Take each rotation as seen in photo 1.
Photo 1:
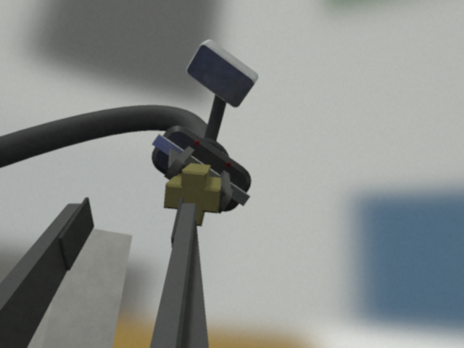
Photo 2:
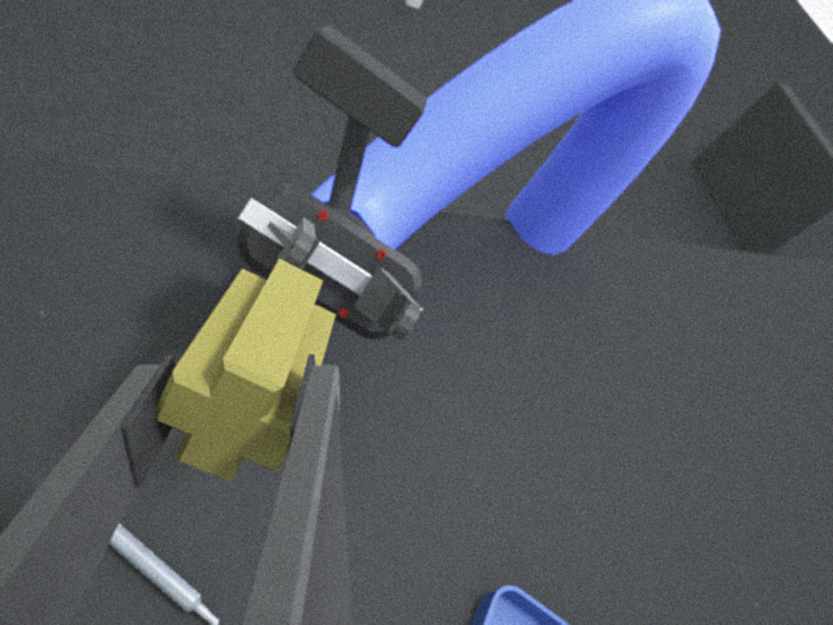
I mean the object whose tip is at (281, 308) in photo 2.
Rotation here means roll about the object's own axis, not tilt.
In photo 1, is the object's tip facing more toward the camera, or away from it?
toward
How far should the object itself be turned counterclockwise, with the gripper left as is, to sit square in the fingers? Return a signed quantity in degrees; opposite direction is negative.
-28.7
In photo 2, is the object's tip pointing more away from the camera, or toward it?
away
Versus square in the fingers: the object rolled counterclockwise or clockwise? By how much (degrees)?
counterclockwise, 28.7 degrees
